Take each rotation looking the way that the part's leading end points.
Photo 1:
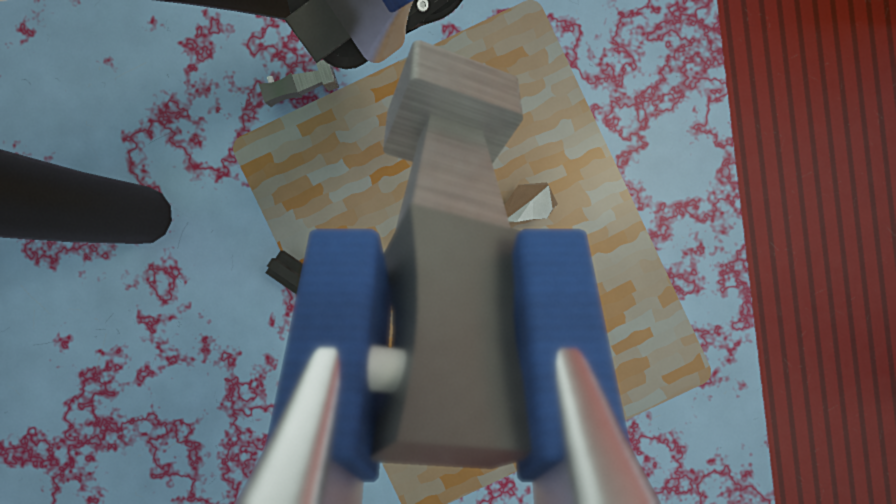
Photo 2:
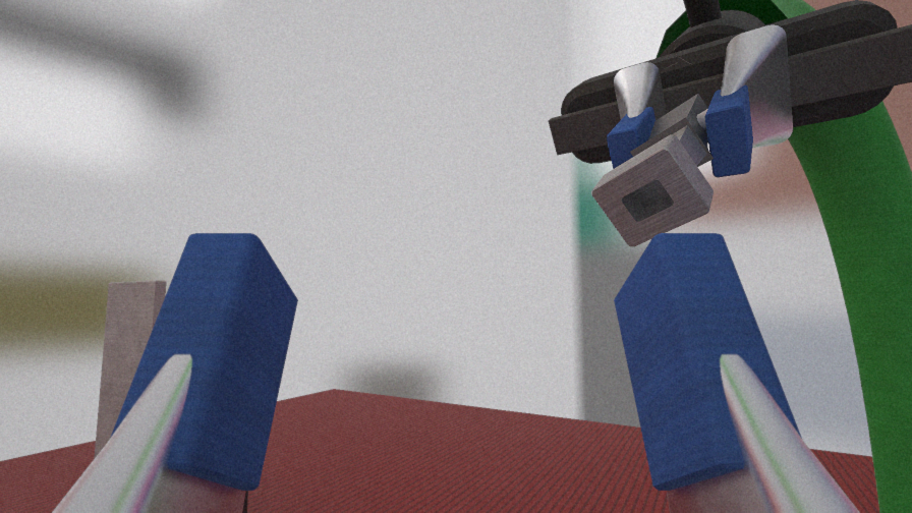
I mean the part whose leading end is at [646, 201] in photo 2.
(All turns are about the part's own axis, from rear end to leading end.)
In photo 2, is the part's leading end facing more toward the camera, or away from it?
toward

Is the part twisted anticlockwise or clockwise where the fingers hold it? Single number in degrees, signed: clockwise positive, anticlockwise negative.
22

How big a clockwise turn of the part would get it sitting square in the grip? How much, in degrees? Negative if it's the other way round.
-22
